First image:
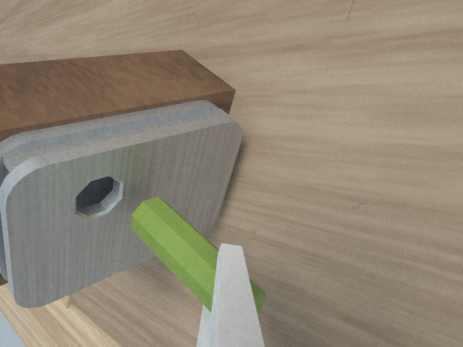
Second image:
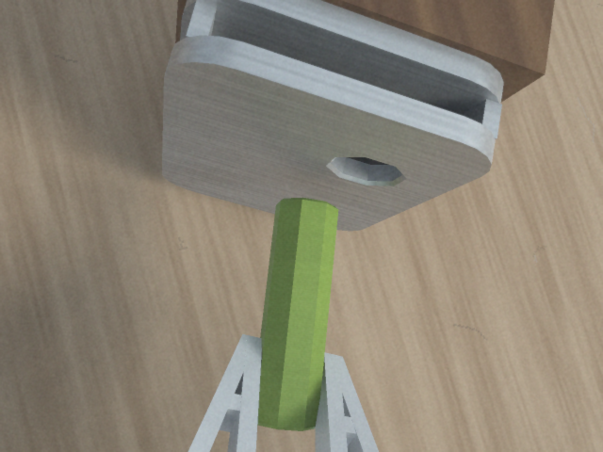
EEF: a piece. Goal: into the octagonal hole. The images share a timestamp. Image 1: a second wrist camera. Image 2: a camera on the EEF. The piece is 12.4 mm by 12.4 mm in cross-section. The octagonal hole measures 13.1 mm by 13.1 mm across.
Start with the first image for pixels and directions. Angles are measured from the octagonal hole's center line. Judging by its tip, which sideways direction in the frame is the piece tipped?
Left
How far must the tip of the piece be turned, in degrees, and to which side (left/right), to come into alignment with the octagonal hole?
4 degrees, right
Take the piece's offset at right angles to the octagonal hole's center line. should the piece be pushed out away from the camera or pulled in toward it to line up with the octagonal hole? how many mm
pulled in toward the camera, 13 mm
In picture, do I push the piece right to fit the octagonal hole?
No
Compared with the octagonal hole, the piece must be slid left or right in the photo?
Left
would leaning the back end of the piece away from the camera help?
yes
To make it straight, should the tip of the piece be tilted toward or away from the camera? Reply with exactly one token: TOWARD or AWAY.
TOWARD
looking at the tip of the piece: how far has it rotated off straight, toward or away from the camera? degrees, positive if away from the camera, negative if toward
+5°
